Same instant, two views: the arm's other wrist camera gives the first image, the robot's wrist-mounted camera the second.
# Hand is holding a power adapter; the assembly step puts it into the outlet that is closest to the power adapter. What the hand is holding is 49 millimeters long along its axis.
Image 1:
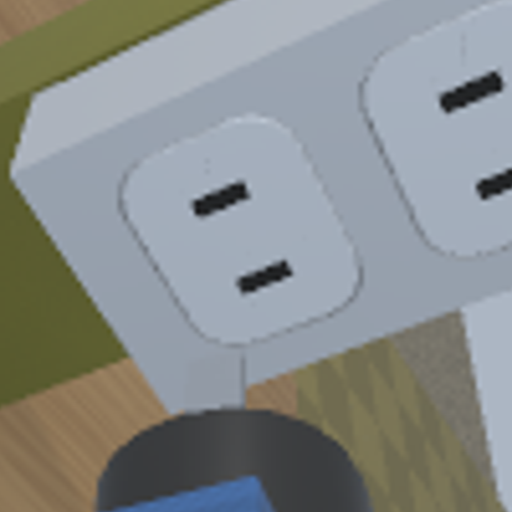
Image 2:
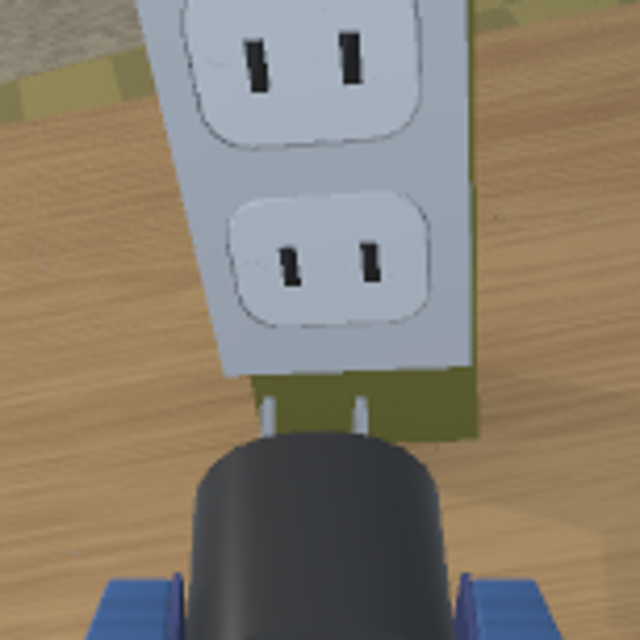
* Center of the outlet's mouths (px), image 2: (329, 264)
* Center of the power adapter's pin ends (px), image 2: (313, 412)
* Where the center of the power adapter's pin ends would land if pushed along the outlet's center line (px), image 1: (247, 237)
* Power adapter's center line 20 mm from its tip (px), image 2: (316, 520)
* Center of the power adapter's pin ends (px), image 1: (233, 398)
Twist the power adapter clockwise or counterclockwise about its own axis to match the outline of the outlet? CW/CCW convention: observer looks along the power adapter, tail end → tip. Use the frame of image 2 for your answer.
Counterclockwise
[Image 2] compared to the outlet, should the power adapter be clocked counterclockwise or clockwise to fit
counterclockwise
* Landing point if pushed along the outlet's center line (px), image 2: (329, 260)
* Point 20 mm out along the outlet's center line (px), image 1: (234, 331)
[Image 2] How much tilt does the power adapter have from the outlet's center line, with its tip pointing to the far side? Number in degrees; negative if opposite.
3
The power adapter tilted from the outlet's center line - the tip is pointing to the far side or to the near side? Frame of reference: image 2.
Far side
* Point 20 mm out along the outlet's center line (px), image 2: (320, 352)
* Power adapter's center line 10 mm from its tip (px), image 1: (234, 461)
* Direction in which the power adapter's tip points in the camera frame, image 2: [0.00, -0.78, 0.63]
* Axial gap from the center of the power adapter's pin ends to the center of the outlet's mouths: 33.0 mm
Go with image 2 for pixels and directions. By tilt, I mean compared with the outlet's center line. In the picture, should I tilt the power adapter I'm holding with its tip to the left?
No
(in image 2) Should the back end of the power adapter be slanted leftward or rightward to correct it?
It should be slanted leftward.
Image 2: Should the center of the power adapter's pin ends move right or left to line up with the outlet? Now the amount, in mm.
0.1 mm right
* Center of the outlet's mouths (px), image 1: (242, 239)
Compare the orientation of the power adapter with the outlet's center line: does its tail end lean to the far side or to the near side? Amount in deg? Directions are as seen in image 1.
4 deg to the far side
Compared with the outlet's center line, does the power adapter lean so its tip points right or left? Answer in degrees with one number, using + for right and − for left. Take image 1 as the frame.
-4
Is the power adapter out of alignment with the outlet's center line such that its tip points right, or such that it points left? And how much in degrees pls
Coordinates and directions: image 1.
4 deg left
